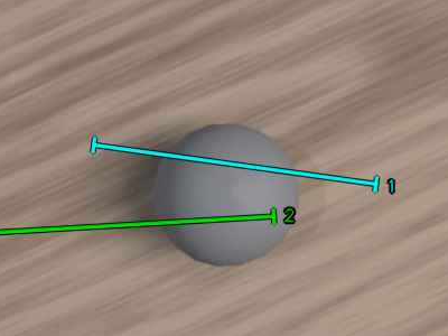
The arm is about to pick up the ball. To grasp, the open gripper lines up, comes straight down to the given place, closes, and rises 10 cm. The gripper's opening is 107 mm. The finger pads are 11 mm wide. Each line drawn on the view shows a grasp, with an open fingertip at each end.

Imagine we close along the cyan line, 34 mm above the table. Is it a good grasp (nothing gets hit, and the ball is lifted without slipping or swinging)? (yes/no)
yes
